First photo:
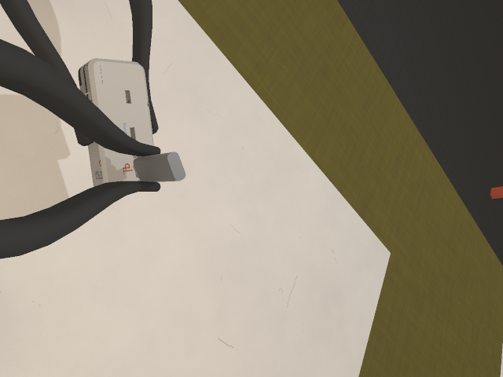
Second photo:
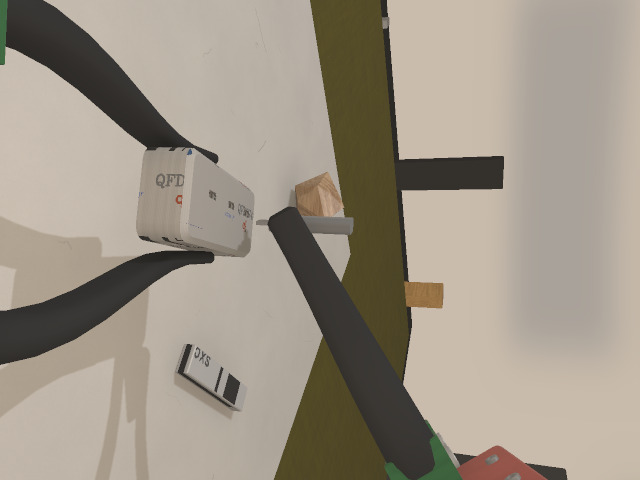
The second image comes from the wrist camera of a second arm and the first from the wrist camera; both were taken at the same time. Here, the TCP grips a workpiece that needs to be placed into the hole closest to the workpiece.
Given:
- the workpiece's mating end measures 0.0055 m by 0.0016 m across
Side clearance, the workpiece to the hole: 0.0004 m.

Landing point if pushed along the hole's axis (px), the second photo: [246, 221]
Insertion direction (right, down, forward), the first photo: [-0.67, 0.01, 0.74]
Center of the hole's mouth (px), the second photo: [246, 213]
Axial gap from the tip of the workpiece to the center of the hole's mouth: 5.0 mm

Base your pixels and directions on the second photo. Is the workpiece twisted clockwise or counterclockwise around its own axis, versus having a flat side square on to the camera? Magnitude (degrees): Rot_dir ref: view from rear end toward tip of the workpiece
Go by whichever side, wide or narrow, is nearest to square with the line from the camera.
Can't tell exactly from this view: probably between 16° clockwise and 19° counterclockwise. A closer look or another angle would help.
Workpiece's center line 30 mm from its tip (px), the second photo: [330, 225]
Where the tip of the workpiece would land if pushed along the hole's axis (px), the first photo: [131, 170]

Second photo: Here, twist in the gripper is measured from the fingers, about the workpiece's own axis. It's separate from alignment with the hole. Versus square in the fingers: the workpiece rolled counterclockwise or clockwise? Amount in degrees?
Counterclockwise, 24°
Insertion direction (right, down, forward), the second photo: [-0.98, -0.05, 0.17]
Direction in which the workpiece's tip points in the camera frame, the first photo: [-0.67, 0.01, 0.74]

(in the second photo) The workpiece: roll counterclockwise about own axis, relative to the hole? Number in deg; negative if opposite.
16

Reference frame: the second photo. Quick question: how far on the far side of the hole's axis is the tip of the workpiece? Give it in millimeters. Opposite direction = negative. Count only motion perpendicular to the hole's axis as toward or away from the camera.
-0.5
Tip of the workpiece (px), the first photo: [136, 170]
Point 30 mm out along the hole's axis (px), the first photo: [167, 167]
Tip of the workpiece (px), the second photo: [257, 222]

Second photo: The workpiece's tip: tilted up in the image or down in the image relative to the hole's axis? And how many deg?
0°

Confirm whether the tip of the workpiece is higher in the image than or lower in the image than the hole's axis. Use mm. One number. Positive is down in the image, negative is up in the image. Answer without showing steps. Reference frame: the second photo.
3.2
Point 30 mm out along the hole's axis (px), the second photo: [318, 216]
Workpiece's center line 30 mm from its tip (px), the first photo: [166, 167]
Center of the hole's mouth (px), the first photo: [137, 170]
